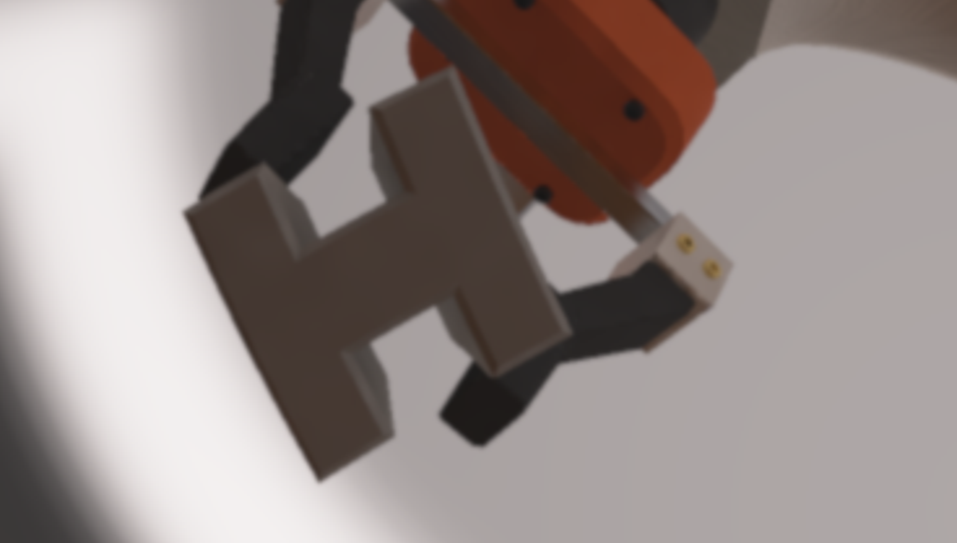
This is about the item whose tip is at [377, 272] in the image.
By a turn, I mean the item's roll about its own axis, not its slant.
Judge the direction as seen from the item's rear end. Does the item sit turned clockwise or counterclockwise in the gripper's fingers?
counterclockwise

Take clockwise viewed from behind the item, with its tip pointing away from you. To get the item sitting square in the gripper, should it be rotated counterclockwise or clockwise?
clockwise

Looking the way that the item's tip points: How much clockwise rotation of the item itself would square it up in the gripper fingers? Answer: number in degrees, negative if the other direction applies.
22.0
